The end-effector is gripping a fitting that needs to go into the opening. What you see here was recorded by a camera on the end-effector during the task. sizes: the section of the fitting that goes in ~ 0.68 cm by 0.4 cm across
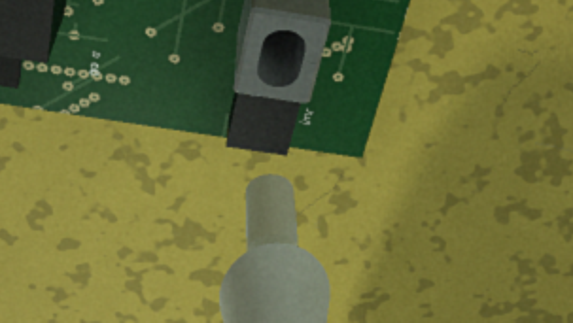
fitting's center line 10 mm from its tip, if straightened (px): (267, 299)
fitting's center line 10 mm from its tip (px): (275, 309)

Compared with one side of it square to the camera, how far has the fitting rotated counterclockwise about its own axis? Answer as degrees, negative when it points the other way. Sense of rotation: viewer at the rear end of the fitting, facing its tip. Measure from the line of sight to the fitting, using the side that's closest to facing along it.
-2.3
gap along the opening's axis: 17.1 mm
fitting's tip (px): (269, 199)

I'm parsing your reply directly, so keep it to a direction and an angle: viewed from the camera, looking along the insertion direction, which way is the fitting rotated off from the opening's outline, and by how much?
counterclockwise 10.7°

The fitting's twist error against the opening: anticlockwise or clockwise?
The twist error is anticlockwise.
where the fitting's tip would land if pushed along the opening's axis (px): (271, 71)

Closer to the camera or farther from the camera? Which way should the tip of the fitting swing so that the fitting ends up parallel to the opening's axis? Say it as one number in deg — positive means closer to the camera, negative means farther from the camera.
-6.9
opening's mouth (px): (281, 58)
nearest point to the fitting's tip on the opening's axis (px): (280, 185)

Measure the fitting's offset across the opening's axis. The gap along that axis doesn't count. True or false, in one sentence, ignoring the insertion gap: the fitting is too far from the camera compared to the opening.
True, it is too far from the camera.

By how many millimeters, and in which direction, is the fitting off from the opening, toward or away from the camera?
1.6 mm away from the camera
